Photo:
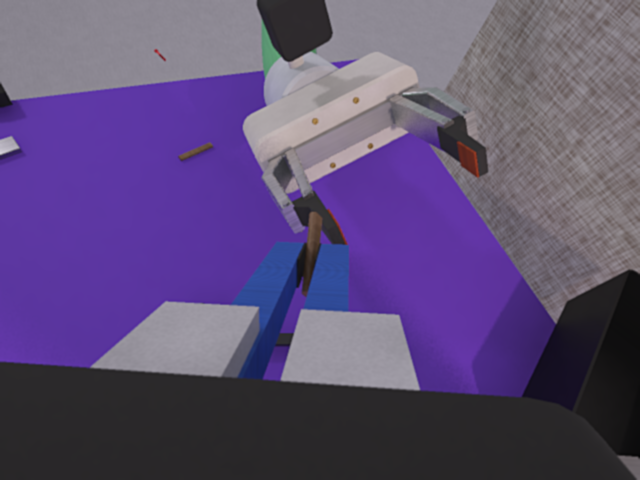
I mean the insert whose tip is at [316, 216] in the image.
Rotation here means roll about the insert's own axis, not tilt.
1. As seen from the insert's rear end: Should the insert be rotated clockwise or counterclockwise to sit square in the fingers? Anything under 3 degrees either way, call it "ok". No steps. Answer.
Clockwise
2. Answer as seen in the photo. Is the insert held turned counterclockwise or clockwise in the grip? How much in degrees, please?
30 degrees counterclockwise
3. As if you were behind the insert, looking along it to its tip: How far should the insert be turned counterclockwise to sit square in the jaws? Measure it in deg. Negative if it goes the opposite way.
-30
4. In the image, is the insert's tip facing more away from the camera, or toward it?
Away
